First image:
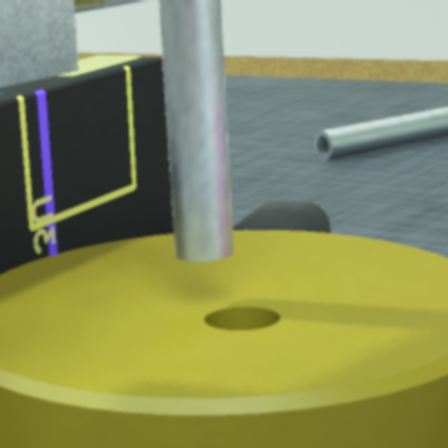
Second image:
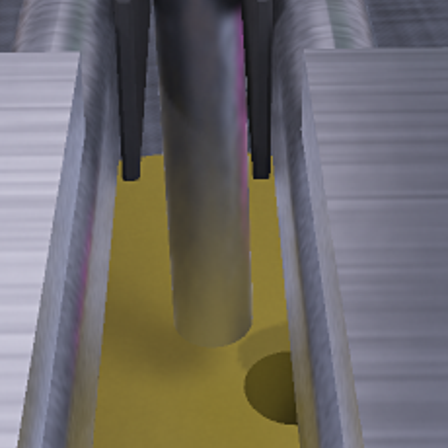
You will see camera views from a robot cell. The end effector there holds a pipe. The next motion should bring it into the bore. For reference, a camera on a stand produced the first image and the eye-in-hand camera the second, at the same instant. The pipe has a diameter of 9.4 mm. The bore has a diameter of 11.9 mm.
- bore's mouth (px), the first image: [242, 318]
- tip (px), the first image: [204, 254]
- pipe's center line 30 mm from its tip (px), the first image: [193, 68]
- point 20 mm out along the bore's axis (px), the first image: [238, 195]
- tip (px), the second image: [213, 319]
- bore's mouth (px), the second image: [293, 386]
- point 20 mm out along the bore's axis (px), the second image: [296, 254]
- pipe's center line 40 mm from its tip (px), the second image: [199, 26]
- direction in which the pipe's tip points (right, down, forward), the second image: [0.04, 0.90, 0.43]
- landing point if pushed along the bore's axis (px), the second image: [213, 373]
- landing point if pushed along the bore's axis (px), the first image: [206, 303]

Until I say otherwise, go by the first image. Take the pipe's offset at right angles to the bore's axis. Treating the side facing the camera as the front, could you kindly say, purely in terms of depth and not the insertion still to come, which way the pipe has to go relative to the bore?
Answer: Toward the front

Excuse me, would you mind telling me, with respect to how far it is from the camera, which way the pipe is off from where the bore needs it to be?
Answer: Too far from the camera

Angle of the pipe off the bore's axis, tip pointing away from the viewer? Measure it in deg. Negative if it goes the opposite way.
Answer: -1

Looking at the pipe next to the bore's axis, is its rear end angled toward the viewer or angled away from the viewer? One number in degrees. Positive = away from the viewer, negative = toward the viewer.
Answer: 1

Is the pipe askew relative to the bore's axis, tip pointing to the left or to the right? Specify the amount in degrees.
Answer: right, 1°

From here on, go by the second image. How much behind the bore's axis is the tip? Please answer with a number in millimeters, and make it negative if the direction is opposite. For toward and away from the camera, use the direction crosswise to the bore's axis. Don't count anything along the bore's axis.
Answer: 1.9

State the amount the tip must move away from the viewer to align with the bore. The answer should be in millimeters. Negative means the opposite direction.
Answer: -1.9
